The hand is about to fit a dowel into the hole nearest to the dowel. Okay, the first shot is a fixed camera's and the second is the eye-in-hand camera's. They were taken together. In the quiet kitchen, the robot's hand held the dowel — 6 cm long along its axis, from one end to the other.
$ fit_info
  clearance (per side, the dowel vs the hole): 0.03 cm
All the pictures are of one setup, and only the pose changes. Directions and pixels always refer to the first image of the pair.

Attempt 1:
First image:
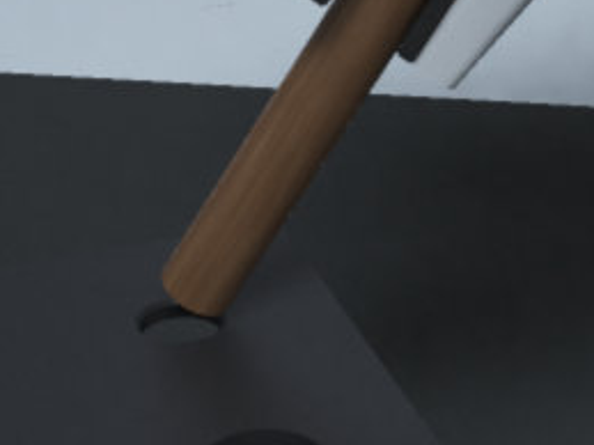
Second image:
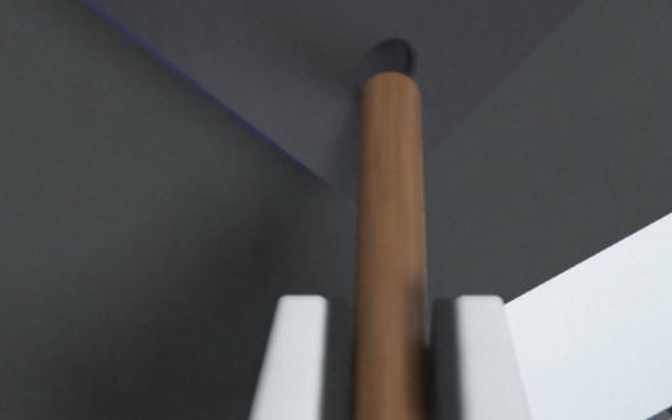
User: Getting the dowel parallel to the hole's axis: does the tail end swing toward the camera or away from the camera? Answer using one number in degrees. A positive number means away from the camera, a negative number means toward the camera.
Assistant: +9.3

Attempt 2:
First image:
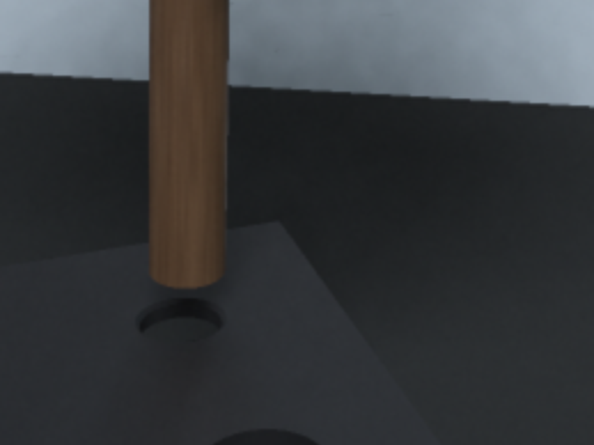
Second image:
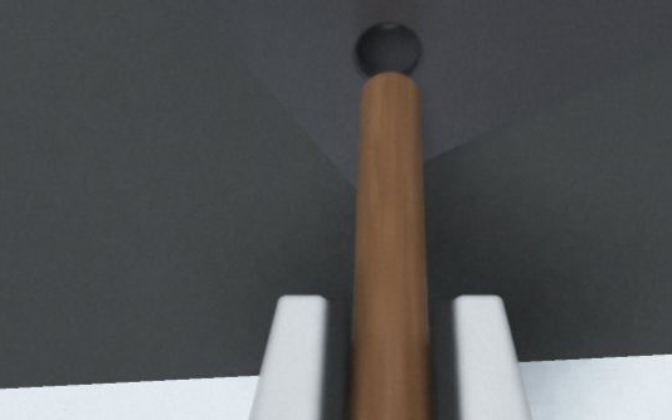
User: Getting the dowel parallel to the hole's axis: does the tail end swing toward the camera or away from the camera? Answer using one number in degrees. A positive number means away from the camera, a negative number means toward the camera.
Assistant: +0.3

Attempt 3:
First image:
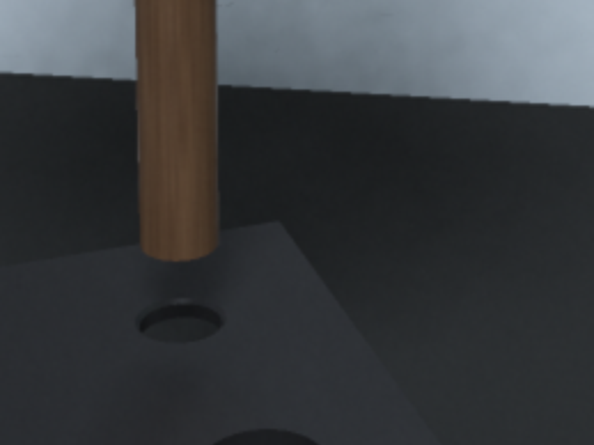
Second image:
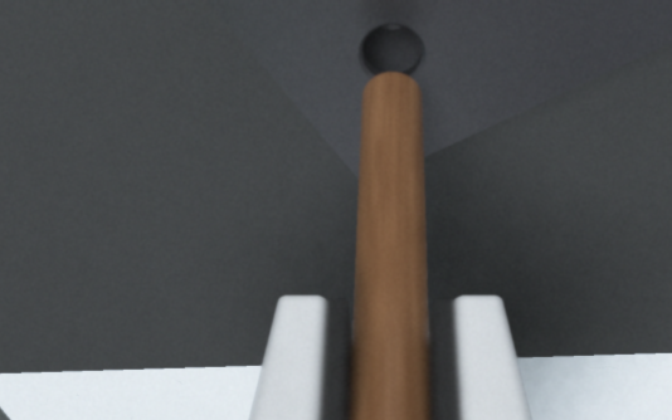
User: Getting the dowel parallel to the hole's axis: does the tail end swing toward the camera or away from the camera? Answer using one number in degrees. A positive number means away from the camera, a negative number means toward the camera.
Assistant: 0.0

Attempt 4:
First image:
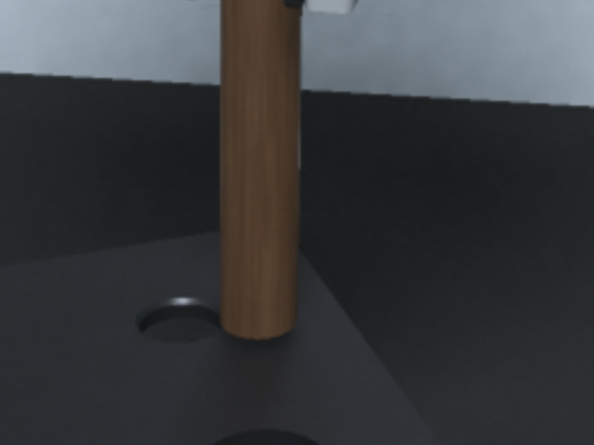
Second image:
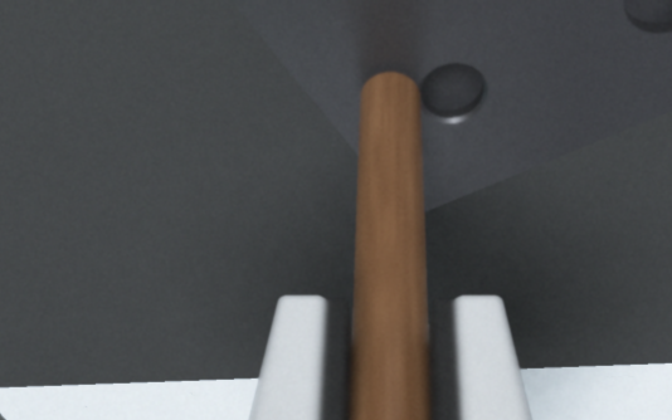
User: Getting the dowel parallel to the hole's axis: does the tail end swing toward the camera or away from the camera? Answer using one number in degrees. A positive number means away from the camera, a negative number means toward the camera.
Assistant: +1.4

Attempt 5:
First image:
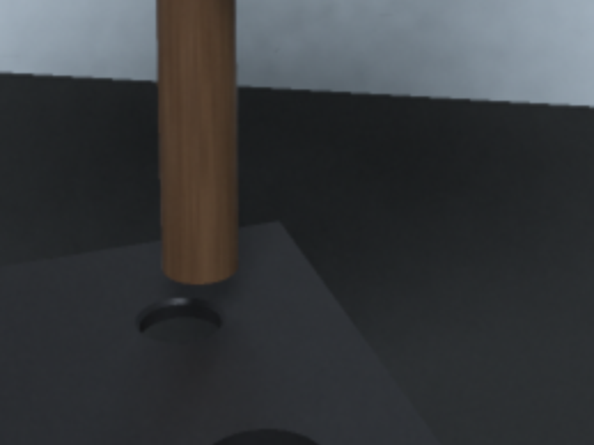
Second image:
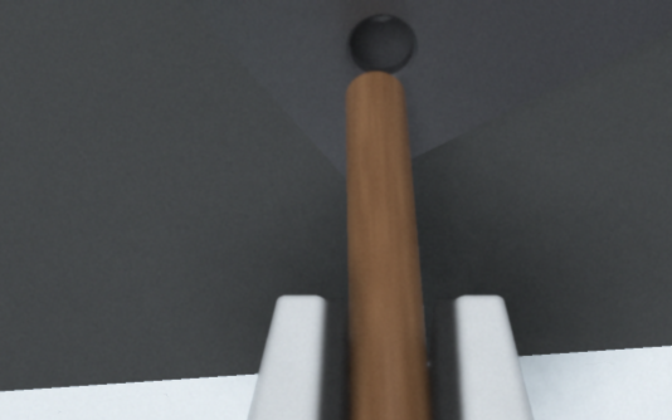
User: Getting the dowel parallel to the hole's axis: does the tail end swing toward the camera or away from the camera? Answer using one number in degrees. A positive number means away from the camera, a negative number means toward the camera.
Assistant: 0.0

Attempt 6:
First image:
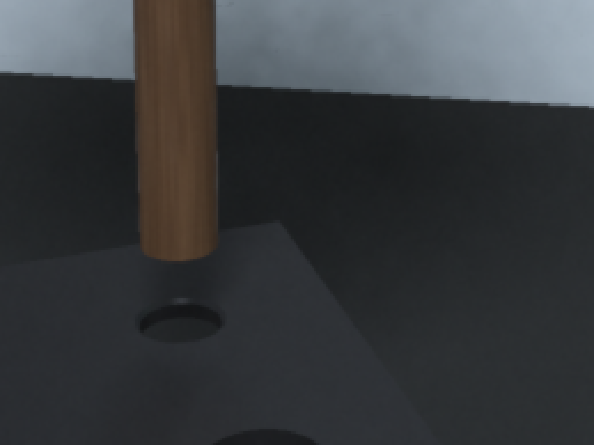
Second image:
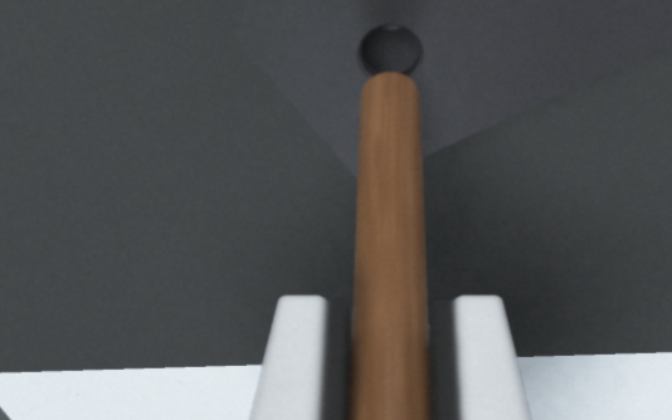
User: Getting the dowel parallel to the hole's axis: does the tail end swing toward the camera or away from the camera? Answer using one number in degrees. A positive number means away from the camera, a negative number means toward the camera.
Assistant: 0.0
